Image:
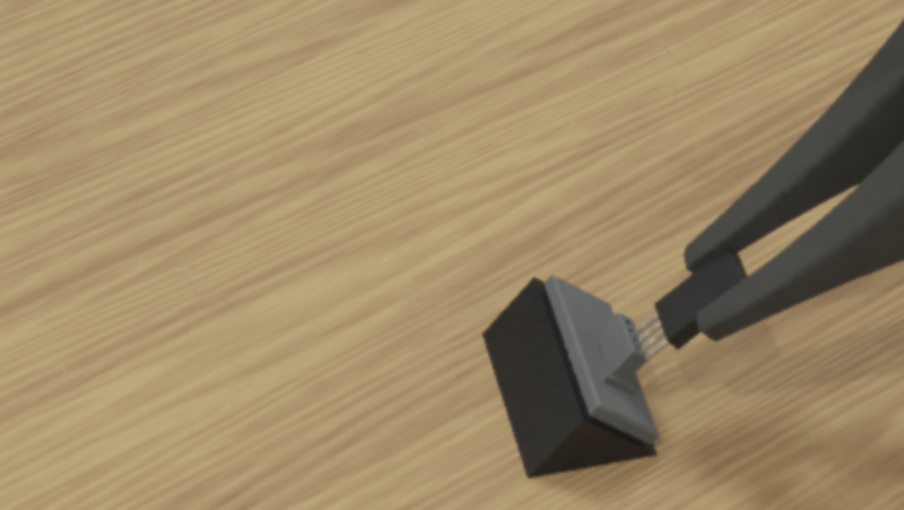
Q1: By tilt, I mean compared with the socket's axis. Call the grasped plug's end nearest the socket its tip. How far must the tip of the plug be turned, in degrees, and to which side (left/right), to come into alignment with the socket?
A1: 8 degrees, right

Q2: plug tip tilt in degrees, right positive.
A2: -8

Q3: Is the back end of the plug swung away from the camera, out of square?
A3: Yes

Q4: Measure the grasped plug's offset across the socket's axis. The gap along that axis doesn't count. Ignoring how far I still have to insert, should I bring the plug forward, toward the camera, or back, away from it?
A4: I should bring it back.

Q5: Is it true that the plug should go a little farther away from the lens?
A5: Yes

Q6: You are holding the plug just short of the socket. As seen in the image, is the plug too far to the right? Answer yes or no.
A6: Yes

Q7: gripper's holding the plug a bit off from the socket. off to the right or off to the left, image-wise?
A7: to the right
